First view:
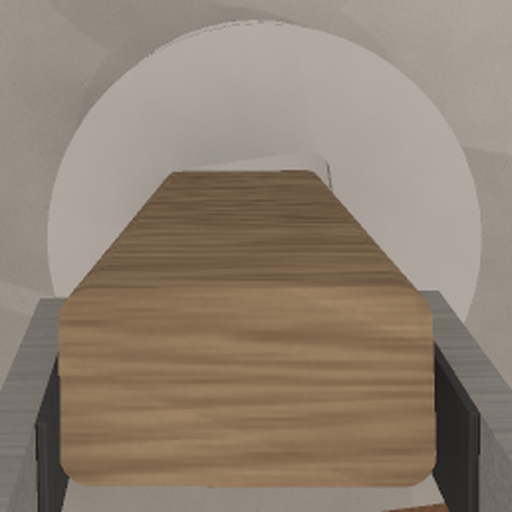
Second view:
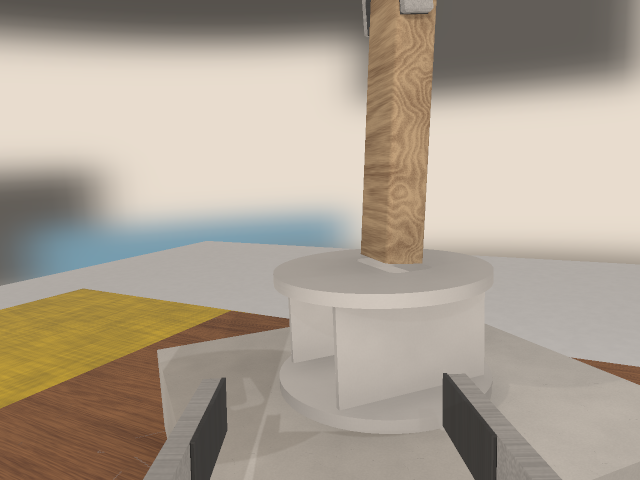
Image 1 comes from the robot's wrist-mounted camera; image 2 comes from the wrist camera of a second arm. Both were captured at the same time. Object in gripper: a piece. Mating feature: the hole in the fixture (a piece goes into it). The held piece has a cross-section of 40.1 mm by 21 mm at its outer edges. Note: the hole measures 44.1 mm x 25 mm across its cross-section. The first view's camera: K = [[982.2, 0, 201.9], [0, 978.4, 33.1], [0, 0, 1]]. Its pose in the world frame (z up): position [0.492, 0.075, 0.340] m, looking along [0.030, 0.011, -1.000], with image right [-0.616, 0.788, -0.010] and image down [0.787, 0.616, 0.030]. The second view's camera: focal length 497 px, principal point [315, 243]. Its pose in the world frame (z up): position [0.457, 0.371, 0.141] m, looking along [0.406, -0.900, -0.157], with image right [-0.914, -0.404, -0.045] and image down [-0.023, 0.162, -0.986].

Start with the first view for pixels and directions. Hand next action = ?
Swing the piece's rear end 5° down in the image, pivoting on its tip. Twist it 7° counterclockwise, as seen from its rear end. Move the piece 0.002 m right. Then push it straight in.
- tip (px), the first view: [242, 211]
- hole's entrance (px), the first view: [249, 207]
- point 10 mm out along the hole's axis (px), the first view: [250, 216]
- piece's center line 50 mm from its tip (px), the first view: [243, 242]
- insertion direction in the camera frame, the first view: [0.01, -0.03, 1.00]
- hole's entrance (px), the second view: [392, 263]
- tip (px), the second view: [389, 258]
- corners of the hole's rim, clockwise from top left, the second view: [353, 259], [391, 254], [436, 267], [393, 273]
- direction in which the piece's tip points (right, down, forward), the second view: [-0.03, 0.99, 0.11]
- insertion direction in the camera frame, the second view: [0.05, 0.99, 0.16]
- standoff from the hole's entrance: 0.003 m
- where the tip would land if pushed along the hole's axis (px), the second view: [390, 262]
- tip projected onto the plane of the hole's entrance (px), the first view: [242, 209]
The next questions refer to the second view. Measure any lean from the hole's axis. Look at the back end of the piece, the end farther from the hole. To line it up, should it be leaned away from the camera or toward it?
Toward it
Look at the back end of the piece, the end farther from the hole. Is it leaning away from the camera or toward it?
Away
